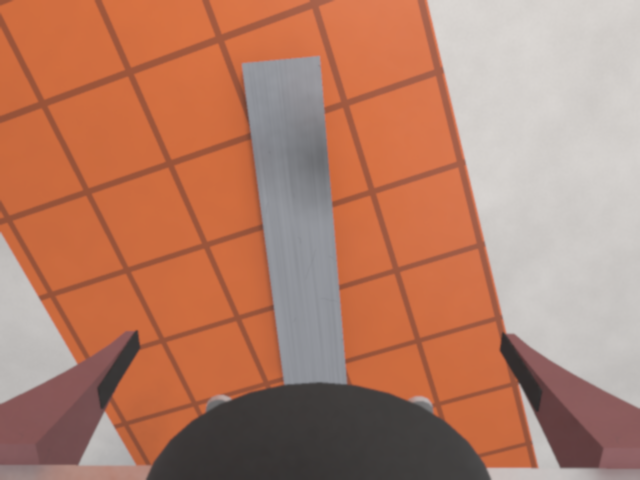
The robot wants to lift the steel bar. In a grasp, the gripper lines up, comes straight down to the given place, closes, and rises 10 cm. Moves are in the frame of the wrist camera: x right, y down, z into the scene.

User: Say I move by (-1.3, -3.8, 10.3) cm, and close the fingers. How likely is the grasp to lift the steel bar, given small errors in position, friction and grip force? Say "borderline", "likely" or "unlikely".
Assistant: likely

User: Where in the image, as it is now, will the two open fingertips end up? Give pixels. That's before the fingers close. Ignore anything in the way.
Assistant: (187, 222) and (401, 224)

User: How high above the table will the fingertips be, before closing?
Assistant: 0.7 cm
